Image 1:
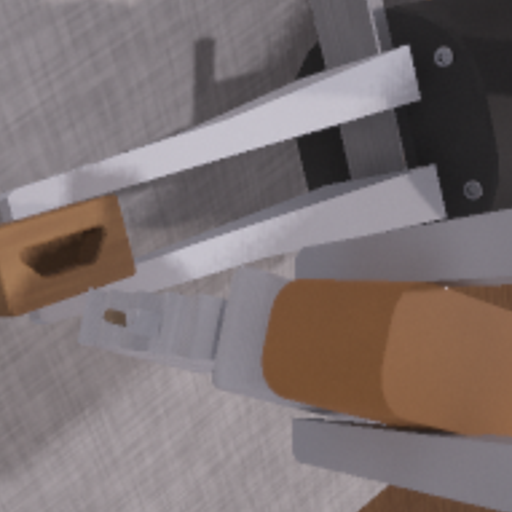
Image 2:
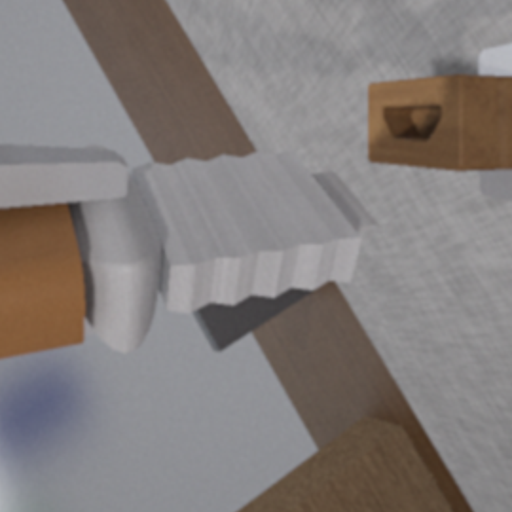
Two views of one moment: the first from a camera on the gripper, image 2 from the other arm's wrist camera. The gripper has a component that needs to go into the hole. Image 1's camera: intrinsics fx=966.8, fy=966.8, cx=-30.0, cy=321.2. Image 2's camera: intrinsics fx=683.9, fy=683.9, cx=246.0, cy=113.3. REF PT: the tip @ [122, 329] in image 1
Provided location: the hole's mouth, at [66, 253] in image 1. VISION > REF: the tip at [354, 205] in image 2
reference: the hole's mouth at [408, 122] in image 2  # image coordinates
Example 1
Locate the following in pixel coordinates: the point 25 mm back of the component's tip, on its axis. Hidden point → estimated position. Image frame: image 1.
[215, 340]
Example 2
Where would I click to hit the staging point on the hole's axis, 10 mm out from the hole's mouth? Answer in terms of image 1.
[95, 249]
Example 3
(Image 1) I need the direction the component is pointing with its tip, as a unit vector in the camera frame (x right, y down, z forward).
[-0.46, -0.06, 0.89]
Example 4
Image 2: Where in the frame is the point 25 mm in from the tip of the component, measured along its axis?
[227, 223]
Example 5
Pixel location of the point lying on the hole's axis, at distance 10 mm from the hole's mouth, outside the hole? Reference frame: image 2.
[363, 122]
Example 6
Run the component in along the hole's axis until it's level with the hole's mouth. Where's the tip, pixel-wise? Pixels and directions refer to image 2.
[408, 202]
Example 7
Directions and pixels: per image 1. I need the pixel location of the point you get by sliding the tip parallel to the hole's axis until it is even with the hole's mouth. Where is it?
[86, 330]
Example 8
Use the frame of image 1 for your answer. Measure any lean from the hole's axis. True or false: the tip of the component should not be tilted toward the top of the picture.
True
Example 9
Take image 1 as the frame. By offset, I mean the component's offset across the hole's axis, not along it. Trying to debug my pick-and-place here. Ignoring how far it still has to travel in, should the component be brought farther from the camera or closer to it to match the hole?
Closer
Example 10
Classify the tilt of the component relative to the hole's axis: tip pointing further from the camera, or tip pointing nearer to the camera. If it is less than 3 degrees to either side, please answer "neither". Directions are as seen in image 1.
neither
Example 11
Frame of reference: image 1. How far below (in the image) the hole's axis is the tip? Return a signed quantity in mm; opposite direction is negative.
+15.1
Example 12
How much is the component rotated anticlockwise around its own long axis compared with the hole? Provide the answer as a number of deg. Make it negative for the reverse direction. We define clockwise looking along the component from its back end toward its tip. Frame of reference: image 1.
-30
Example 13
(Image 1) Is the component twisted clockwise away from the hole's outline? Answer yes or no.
Yes
